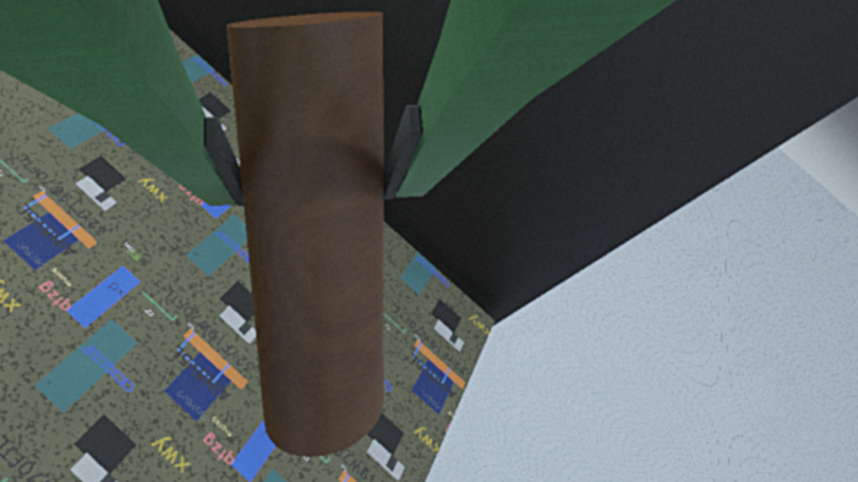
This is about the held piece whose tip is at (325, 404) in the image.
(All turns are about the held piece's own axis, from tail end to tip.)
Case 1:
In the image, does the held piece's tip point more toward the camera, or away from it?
away

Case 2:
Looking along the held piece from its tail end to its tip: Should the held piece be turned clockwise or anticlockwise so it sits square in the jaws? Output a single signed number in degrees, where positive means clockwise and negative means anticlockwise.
-26
